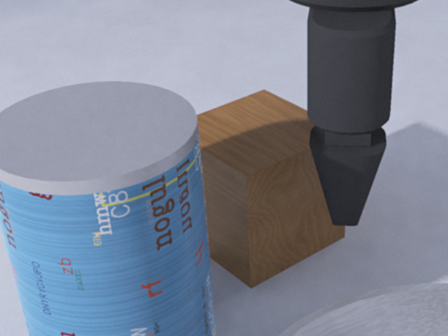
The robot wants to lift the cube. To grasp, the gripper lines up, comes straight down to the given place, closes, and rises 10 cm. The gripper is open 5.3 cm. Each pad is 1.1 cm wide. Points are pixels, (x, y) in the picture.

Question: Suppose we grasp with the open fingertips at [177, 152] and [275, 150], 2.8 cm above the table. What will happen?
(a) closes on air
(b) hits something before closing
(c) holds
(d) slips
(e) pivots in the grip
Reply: b
